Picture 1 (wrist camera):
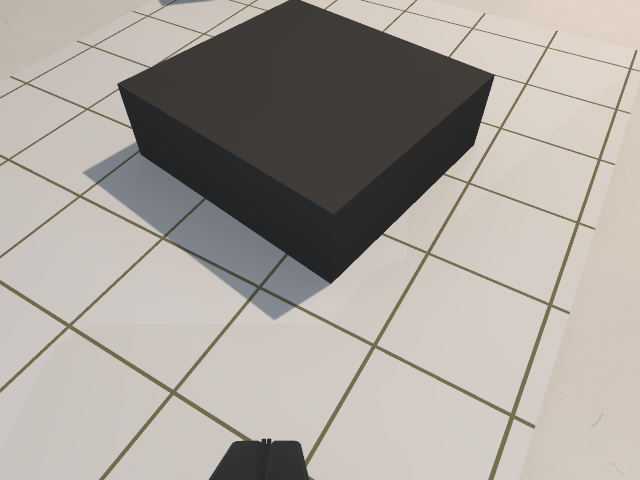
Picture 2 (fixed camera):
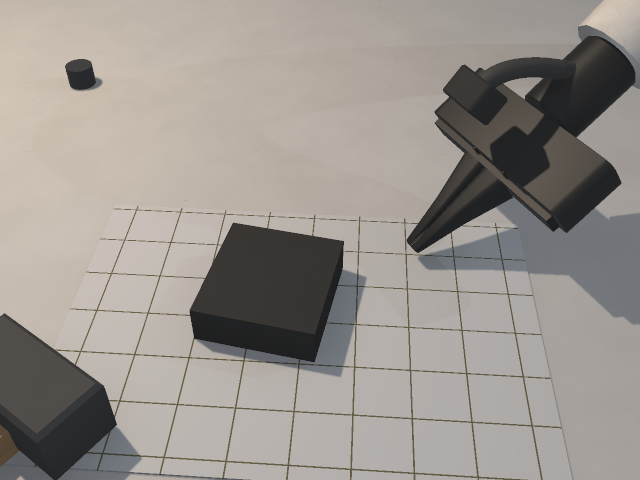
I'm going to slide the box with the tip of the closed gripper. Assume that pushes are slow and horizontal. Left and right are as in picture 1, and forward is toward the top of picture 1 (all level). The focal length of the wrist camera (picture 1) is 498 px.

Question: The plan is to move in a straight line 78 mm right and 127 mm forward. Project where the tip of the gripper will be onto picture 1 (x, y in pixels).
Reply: (499, 99)

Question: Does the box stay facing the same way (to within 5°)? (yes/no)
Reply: yes
